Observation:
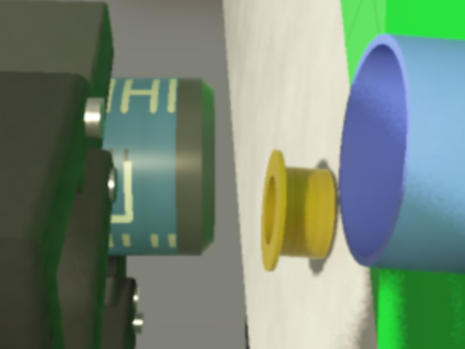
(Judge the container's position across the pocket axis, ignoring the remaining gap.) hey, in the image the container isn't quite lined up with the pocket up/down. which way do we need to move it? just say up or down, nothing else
up
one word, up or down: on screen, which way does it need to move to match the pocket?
up
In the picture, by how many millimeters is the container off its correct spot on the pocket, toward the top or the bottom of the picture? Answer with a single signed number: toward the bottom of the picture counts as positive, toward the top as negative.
+5 mm
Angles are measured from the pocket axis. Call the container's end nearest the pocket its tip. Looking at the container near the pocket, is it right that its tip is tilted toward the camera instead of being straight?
Yes
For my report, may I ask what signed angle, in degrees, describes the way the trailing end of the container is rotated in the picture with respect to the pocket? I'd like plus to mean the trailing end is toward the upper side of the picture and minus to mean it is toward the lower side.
-4°
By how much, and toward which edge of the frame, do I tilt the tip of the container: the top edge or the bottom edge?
4° toward the bottom edge
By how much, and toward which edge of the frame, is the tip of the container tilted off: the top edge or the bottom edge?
4° toward the top edge
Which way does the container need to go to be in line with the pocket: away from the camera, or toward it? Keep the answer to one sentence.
It needs to go toward the camera.
